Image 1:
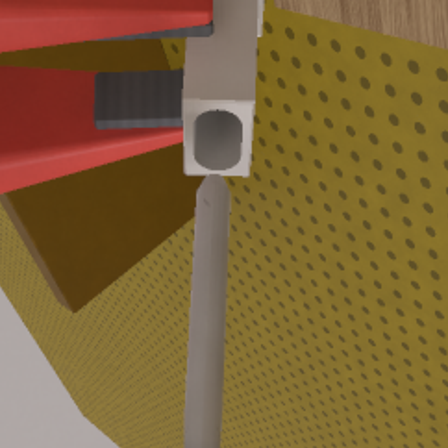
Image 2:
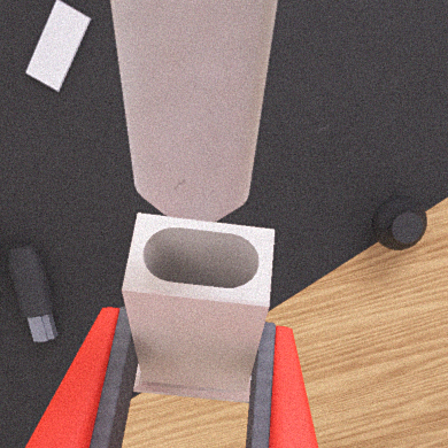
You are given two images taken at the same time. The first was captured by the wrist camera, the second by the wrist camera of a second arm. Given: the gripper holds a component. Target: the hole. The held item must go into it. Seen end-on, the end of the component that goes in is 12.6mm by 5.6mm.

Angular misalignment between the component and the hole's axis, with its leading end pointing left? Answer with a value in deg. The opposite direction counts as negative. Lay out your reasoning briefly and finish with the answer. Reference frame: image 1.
Leading end at (214, 188)
30 mm back along its center line: (207, 344)
If it were straight, that would be at (206, 344)
The difference has a component of 1.0 px right
At about 6.36 px/mm, that's 1.0 / 6.36 = 0.2 mm
Its tail end leans asin(0.2 / 30) = 0° that way
Answer: 0
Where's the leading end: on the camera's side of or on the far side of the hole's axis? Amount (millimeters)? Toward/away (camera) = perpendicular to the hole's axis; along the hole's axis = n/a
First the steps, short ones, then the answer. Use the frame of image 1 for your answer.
Image 1: leading end at (214, 188), hole at (217, 141)
Image 2: leading end at (192, 207), hole at (201, 257)
Let g be the gap along the axis, d the offset away from image 1's camera, and s the offset to the right in image 1
s ≈ -0.2 mm
In image 1 it looks 7.5 mm out along the axis: 0.76 g + 0.66 d = 7.5
In image 2 it looks -1.3 mm across the axis (right is positive): 0.99 d + 0.12 s = -1.3
Solving: g = 11.0 mm, d = -1.3 mm
Answer: 1.3 mm to the camera's side
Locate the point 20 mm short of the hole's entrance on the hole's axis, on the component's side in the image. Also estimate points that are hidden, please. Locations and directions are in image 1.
(212, 236)
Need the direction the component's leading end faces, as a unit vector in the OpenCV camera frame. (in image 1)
[0.05, -0.93, 0.37]
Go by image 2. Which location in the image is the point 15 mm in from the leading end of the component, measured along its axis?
(193, 111)
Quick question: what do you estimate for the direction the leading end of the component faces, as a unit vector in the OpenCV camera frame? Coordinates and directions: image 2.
[-0.11, 0.45, 0.89]
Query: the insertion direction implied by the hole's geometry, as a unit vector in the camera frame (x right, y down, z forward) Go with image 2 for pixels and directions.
[-0.11, 0.44, 0.89]
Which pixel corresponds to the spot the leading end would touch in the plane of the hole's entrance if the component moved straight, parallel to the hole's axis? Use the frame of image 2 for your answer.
(192, 256)
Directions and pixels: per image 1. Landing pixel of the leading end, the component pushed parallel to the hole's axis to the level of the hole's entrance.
(216, 136)
